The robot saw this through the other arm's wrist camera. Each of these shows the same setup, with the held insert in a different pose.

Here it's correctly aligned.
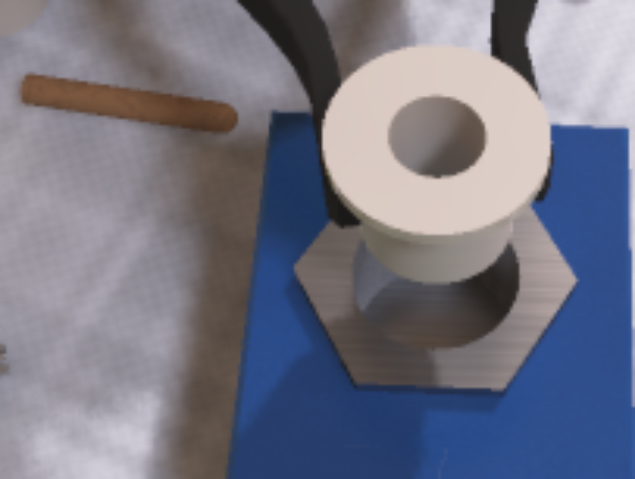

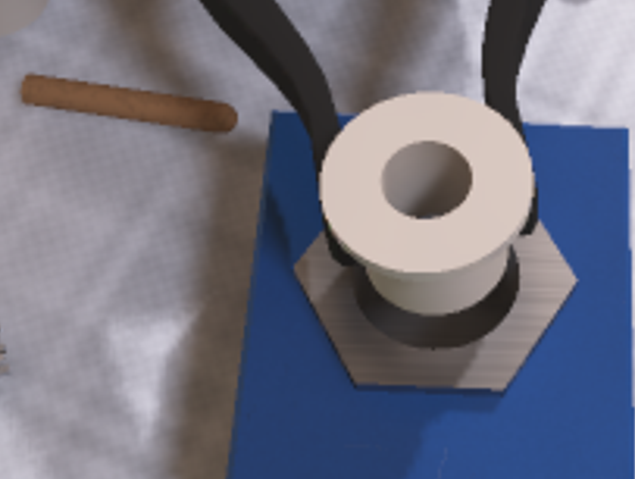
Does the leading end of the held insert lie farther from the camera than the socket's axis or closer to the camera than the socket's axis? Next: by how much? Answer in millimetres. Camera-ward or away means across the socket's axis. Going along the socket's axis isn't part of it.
Farther, 1.9 mm
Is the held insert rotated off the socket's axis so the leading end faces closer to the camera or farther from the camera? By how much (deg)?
0°
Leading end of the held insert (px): (436, 250)
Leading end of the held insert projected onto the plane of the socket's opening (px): (435, 261)
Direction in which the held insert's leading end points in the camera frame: [0.02, 0.46, 0.89]
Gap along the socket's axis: 2.7 mm

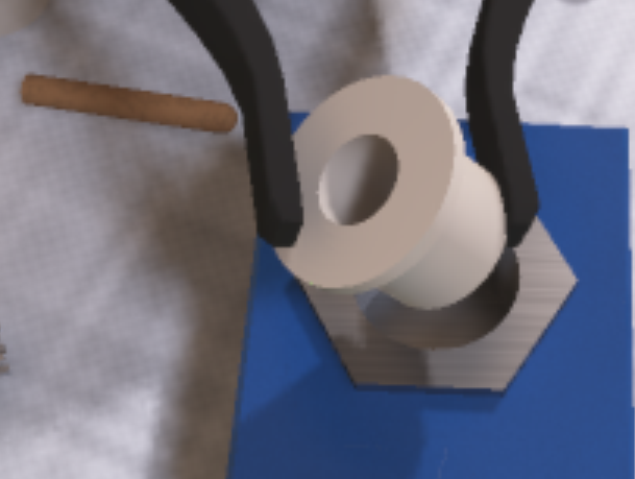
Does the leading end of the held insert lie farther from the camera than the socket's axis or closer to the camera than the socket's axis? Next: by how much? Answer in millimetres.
Closer, 3.0 mm
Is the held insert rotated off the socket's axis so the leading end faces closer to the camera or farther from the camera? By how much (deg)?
Farther, 5°
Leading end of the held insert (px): (441, 235)
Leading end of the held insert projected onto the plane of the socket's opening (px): (440, 294)
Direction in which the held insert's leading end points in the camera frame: [0.50, 0.32, 0.80]
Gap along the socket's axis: 14.7 mm
